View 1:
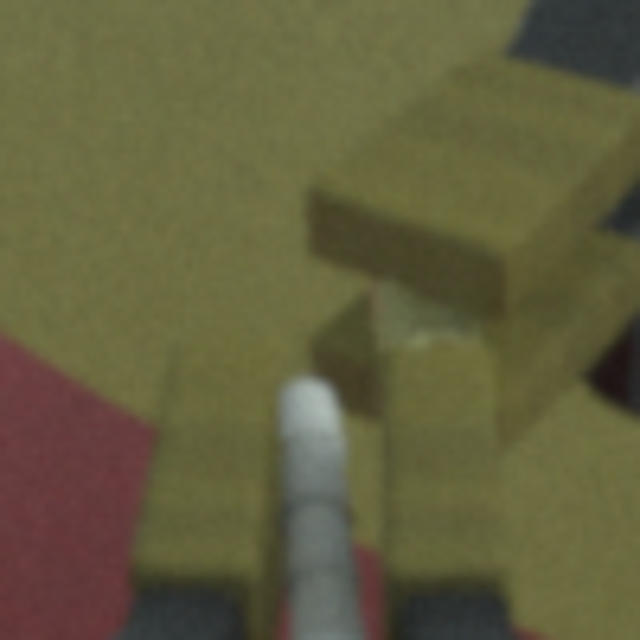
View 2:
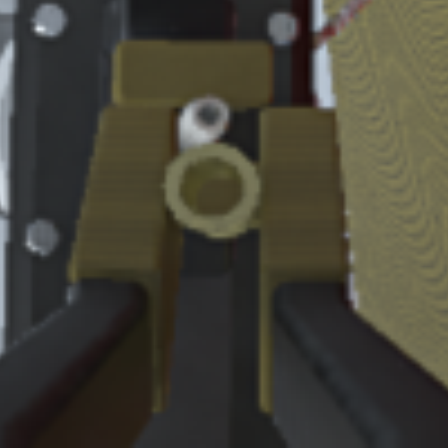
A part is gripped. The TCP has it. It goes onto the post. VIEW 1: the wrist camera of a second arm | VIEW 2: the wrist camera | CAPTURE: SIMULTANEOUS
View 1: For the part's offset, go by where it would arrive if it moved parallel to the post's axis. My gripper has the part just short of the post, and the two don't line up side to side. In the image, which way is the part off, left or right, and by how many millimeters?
Right, 9 mm
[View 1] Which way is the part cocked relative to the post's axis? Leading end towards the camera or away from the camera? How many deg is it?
away, 6.7 degrees
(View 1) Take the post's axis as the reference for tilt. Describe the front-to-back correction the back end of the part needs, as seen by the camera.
Leaning away from the camera
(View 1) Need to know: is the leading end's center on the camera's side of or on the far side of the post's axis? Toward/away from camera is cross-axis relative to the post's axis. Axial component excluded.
far side
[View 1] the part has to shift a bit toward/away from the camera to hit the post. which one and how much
toward, 2 mm
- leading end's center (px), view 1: [435, 375]
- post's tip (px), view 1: [306, 402]
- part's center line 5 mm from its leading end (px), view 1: [427, 334]
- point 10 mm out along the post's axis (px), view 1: [299, 331]
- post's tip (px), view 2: [209, 114]
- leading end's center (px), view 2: [222, 201]
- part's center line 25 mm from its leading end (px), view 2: [212, 188]
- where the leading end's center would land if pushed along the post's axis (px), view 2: [218, 202]
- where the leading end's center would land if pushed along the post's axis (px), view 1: [441, 407]
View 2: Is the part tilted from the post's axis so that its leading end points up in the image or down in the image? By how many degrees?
down, 0.4 degrees
